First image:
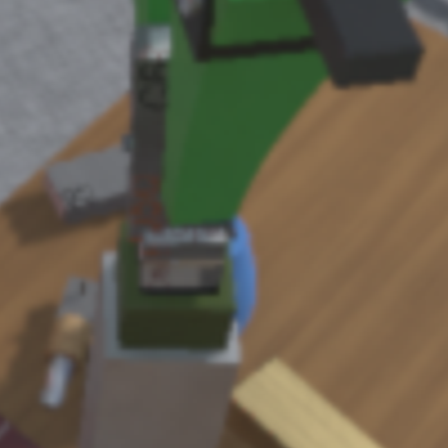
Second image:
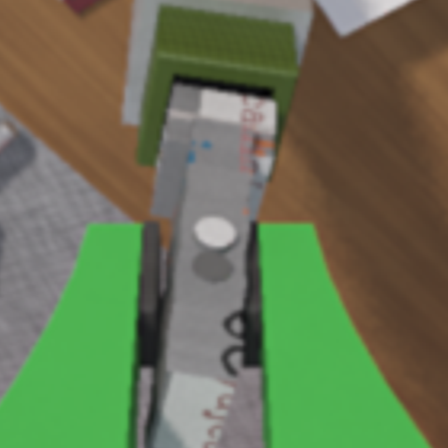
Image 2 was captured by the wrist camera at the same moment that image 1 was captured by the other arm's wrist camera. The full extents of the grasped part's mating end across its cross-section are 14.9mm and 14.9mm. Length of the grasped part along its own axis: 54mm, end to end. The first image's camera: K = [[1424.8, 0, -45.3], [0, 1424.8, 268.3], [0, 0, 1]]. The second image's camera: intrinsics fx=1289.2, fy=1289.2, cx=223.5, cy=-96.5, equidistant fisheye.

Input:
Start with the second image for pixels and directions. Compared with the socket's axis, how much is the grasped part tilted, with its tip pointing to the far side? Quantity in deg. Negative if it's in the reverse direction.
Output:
-4

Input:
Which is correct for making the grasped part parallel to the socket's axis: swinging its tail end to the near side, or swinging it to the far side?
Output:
near side
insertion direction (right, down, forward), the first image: [0.01, 0.61, 0.80]
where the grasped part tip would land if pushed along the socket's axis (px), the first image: (177, 263)
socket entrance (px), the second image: (215, 121)

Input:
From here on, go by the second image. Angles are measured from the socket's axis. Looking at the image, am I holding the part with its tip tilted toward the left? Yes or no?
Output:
No

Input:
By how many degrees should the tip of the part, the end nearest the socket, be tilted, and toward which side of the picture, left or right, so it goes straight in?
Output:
4° to the left
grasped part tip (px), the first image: (179, 257)

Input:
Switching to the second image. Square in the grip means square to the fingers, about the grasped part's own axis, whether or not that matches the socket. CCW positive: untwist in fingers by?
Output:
+10°

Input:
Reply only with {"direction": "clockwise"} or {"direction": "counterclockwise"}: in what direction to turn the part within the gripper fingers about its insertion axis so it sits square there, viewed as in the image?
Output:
{"direction": "counterclockwise"}
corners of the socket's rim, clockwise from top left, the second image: (173, 73), (275, 88), (255, 167), (157, 154)
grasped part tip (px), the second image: (215, 129)
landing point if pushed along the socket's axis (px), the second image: (215, 121)
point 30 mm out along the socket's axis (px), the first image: (197, 158)

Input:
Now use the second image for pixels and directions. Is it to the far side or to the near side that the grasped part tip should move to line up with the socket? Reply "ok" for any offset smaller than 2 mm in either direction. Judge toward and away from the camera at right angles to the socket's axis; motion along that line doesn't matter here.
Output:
ok
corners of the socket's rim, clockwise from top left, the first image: (136, 231), (214, 233), (220, 296), (139, 294)
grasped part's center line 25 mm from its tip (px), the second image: (204, 250)
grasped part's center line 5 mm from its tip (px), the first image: (180, 240)
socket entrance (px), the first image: (177, 263)
